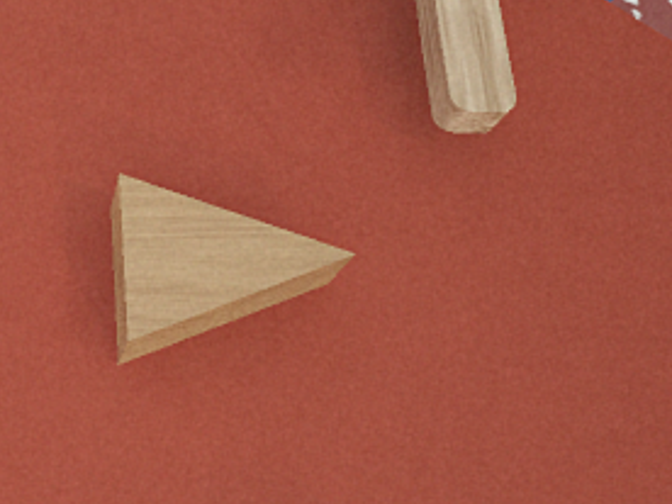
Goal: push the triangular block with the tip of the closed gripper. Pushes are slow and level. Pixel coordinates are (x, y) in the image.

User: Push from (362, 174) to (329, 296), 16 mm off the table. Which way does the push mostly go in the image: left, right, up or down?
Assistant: down

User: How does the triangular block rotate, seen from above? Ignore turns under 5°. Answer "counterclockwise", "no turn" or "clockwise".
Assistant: clockwise
